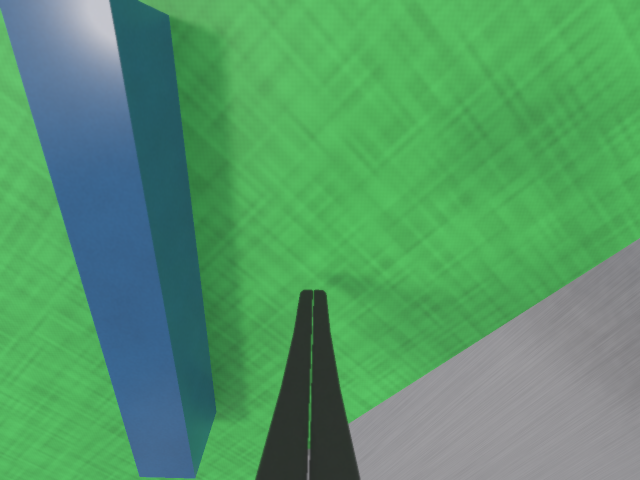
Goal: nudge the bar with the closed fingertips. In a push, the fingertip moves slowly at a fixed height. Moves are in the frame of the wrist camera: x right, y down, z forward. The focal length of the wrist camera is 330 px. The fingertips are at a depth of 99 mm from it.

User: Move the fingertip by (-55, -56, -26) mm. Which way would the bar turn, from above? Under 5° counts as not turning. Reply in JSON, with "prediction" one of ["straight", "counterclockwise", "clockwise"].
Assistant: {"prediction": "counterclockwise"}

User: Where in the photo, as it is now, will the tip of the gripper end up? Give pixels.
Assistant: (63, 62)
